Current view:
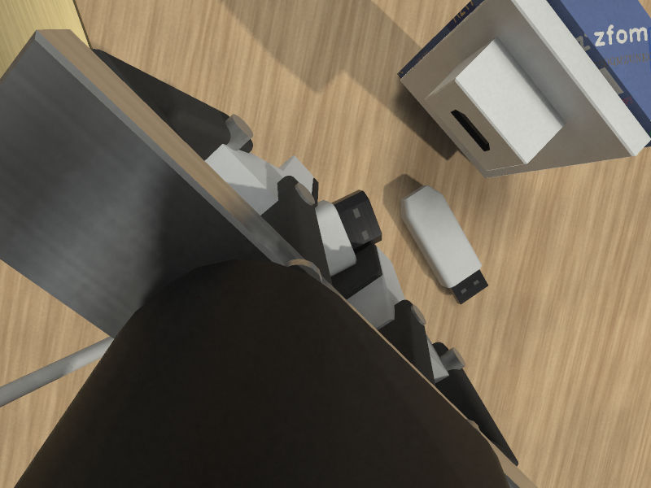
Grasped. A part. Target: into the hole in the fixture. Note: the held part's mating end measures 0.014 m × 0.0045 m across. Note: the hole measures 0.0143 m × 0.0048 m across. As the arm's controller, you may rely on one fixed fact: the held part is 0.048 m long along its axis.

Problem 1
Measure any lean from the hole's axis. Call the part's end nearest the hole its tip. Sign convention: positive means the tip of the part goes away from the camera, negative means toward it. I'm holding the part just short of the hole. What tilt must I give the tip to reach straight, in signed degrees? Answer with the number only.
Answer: -7

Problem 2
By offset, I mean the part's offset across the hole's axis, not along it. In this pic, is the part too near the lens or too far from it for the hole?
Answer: Too near

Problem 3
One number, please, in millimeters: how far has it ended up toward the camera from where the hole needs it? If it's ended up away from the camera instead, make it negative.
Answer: +2.7 mm

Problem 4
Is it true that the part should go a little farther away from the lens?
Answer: Yes

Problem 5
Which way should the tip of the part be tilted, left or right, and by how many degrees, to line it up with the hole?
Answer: Left, 18 degrees

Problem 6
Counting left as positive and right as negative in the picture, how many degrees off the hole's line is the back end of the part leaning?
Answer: 18°

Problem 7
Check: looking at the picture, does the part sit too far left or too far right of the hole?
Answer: Too far left
